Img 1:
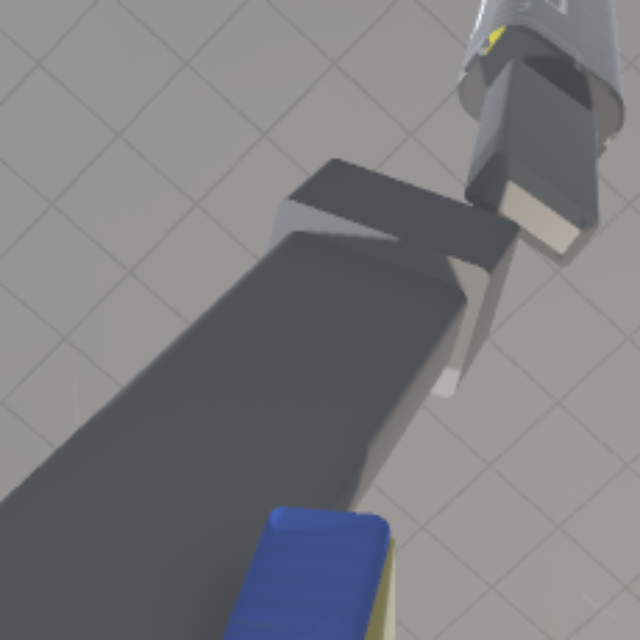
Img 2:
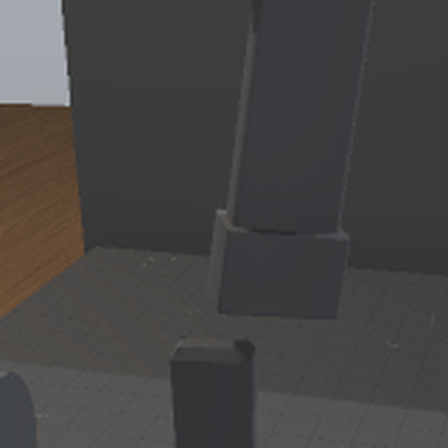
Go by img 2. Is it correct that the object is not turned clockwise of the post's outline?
Yes
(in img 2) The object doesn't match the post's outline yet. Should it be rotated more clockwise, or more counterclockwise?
It should be rotated more clockwise.
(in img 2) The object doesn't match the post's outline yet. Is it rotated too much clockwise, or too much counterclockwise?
It's rotated too much counterclockwise.
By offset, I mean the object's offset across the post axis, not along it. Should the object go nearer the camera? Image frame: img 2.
Yes
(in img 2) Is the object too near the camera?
No
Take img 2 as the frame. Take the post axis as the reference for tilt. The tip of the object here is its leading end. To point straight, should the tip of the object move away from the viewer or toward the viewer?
away
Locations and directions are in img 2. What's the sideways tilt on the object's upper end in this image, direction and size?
Right, 9°
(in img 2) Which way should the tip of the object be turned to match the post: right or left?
Right
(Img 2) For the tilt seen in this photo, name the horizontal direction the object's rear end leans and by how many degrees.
Right, 9°
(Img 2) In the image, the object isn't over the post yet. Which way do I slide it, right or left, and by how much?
Left, 7.4 mm
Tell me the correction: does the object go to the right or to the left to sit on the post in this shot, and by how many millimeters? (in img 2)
To the left, 7.4 millimeters
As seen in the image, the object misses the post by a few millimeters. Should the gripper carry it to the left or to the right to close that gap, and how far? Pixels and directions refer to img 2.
To the left, 7.4 mm
